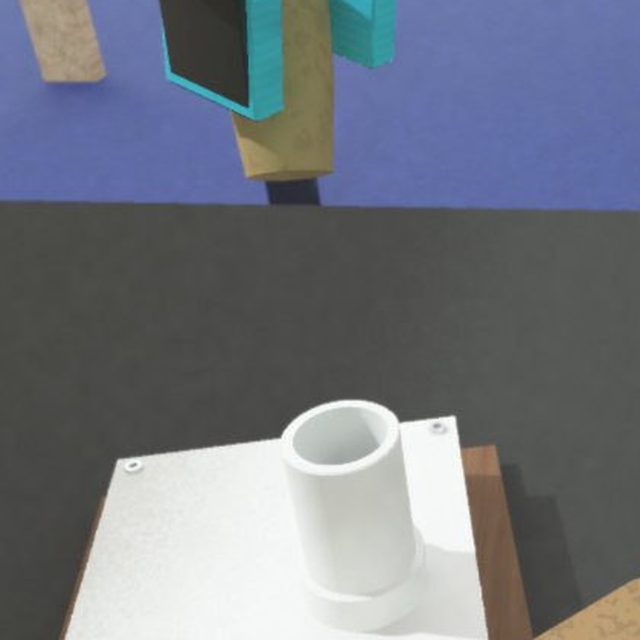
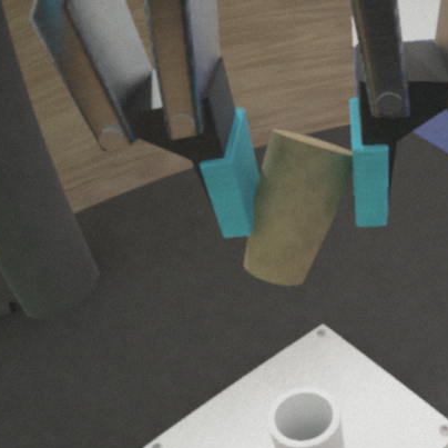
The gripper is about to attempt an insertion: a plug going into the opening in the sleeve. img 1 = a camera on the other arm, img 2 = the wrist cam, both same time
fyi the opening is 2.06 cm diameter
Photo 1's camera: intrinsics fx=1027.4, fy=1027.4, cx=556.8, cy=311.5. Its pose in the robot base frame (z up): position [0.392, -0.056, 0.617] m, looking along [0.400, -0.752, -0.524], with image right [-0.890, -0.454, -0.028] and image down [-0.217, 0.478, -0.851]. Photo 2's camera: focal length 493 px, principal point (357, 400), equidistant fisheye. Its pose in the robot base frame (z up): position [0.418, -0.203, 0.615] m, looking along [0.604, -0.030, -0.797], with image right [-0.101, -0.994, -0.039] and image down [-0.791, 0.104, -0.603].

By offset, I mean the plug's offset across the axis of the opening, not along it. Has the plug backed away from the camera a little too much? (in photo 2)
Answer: Yes

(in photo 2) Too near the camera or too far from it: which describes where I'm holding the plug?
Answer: Too far from it.

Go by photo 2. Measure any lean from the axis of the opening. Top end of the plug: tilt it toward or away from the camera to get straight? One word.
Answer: toward

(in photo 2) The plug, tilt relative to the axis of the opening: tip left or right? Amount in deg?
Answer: Left, 26°

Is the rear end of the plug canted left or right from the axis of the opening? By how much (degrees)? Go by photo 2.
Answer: Right, 26°
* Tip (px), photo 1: (290, 175)
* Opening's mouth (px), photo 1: (340, 434)
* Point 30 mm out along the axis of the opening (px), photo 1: (319, 317)
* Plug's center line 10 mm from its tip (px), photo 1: (284, 121)
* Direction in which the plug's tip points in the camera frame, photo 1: [0.10, 0.99, 0.04]
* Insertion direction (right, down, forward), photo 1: [0.03, 0.85, 0.52]
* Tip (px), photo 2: (274, 271)
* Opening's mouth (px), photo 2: (303, 415)
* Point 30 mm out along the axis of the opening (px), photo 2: (290, 357)
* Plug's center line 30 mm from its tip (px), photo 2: (309, 158)
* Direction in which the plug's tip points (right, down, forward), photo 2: [-0.33, 0.79, 0.51]
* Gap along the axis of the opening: 0.061 m
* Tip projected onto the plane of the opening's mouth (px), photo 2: (303, 413)
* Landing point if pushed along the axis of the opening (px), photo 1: (336, 433)

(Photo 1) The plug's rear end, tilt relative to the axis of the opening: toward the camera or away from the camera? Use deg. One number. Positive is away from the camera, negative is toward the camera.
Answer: 29

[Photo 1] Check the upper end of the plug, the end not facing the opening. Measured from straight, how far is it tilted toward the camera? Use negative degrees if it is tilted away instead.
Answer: -29°
